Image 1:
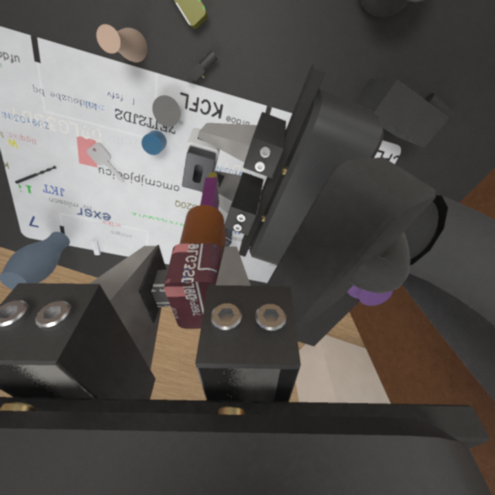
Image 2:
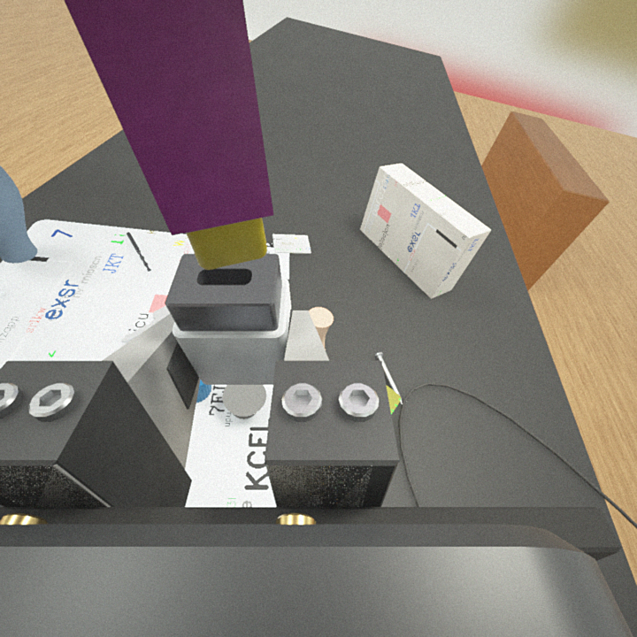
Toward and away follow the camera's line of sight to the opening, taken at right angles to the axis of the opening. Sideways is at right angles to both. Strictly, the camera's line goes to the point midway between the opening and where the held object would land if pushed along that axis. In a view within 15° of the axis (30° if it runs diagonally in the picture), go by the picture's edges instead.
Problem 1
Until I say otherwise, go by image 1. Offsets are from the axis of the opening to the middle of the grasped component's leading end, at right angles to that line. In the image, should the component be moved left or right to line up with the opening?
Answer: Left
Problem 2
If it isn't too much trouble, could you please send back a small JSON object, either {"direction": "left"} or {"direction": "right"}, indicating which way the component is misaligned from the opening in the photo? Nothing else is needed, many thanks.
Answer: {"direction": "right"}
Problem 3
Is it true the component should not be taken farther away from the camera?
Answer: No
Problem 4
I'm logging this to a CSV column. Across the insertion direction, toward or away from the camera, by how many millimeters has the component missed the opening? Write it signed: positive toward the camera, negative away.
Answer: 6.0
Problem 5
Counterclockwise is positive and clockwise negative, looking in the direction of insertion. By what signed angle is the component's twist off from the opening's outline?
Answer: +17°
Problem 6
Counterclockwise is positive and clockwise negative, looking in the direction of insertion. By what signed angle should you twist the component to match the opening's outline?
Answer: -17°
